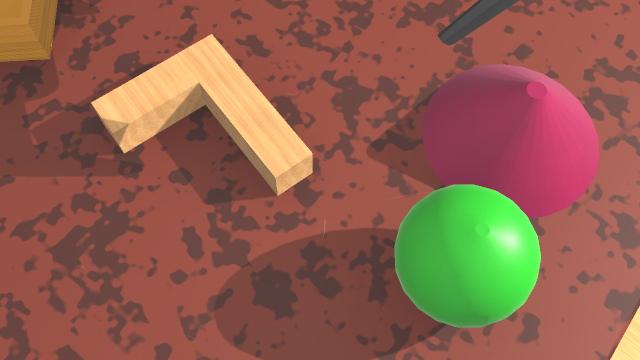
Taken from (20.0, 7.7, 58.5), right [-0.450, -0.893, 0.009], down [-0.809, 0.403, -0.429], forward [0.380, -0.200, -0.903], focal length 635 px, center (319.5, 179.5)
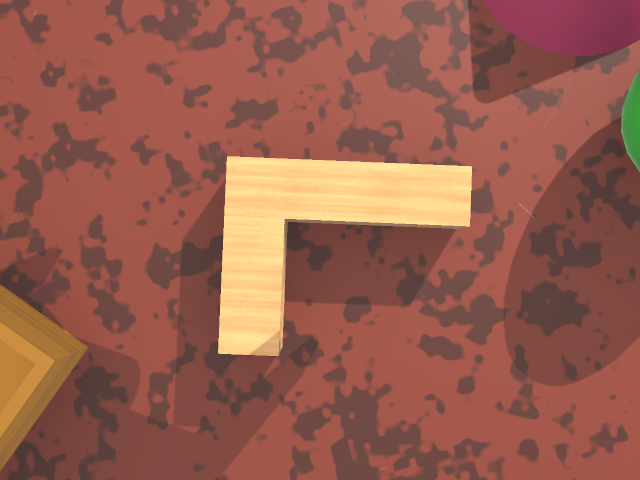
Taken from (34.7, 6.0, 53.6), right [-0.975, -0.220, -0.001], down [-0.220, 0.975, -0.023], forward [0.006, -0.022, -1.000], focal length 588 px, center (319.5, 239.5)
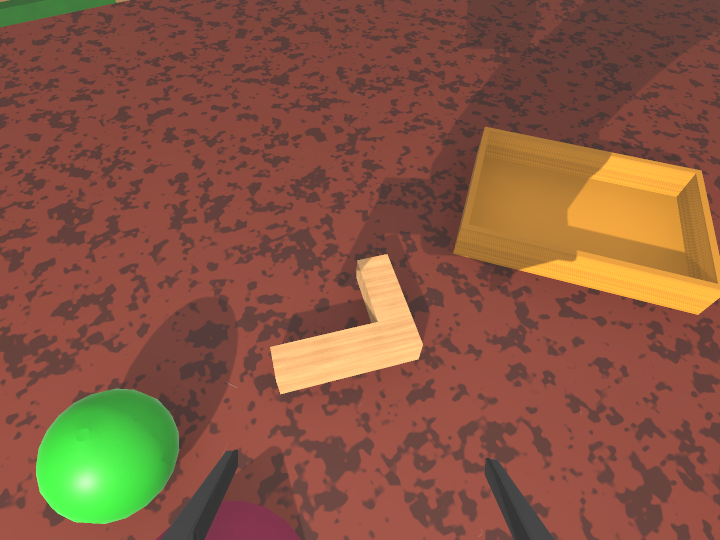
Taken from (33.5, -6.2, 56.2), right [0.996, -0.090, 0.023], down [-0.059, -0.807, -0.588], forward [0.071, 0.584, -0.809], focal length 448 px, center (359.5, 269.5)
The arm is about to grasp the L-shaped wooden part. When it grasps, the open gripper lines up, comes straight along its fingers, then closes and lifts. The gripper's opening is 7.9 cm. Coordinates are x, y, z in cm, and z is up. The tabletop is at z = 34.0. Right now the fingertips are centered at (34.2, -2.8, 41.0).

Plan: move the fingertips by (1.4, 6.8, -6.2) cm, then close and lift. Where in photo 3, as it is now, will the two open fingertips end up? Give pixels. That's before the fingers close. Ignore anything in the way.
(297, 348) and (448, 353)

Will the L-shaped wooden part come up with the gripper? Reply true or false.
false

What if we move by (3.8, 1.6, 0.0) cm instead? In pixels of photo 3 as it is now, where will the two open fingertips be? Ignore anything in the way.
(352, 398) and (579, 406)

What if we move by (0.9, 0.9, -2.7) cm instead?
(277, 449) and (484, 456)
